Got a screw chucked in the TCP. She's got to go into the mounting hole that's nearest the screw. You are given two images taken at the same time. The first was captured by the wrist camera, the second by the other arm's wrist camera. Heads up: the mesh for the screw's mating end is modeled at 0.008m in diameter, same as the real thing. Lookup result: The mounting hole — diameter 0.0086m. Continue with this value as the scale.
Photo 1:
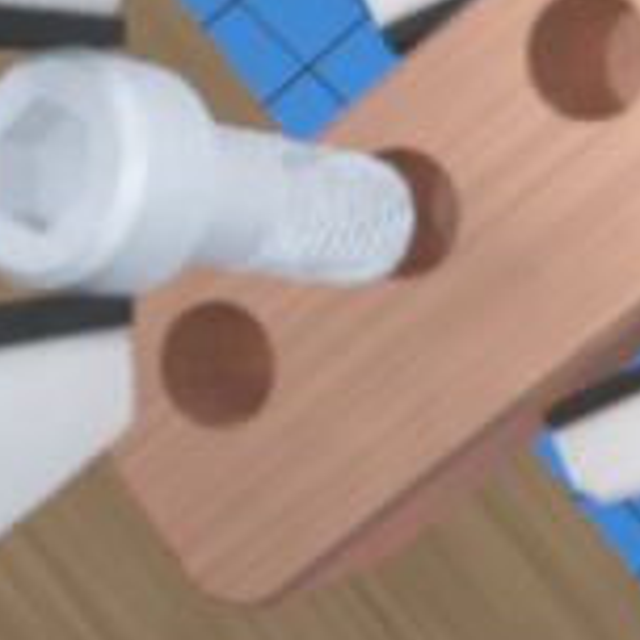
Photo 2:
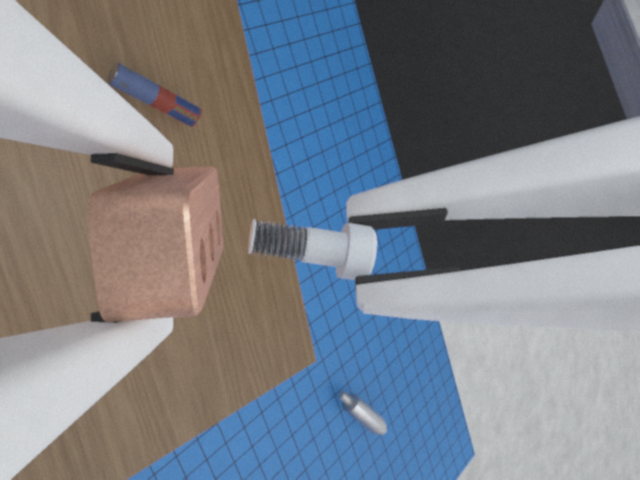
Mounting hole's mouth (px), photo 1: [398, 213]
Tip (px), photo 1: [361, 221]
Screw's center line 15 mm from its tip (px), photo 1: [196, 192]
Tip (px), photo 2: [250, 236]
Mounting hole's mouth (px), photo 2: [211, 242]
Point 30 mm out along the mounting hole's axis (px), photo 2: [348, 233]
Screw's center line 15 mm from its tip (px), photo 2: [317, 246]
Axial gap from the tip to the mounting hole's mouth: 8.5 mm
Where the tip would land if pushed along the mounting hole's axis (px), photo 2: [210, 238]
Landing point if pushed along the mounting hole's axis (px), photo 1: [421, 215]
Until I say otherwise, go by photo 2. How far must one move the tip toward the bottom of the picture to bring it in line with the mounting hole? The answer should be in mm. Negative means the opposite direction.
0.8
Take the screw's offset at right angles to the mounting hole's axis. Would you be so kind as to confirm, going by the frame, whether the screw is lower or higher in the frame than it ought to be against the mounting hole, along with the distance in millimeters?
Higher, 0.8 mm
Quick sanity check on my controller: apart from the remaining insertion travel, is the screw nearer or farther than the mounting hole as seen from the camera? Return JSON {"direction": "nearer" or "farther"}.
{"direction": "nearer"}
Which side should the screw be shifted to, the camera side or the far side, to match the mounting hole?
The far side, 1.4 mm.
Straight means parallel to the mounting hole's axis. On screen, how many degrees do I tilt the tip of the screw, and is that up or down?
12.3°, down
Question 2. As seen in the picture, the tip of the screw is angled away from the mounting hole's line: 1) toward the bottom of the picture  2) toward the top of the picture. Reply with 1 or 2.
2
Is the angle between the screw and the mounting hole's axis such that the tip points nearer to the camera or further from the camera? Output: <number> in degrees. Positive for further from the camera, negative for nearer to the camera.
-5.5
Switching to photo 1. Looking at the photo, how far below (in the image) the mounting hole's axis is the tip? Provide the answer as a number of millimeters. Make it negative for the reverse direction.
0.3
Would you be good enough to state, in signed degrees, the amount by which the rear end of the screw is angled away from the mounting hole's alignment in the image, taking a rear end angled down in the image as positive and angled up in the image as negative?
-9.6°
